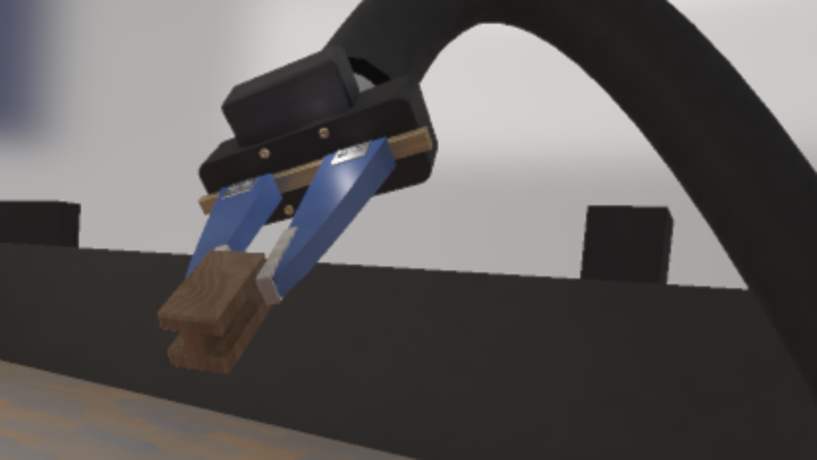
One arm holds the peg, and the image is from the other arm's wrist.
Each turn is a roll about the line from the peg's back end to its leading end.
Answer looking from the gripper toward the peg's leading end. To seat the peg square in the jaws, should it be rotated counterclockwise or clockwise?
clockwise
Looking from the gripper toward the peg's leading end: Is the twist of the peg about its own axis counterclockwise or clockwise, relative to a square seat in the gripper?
counterclockwise
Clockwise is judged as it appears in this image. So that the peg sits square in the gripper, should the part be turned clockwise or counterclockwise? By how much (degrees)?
15.6 degrees counterclockwise
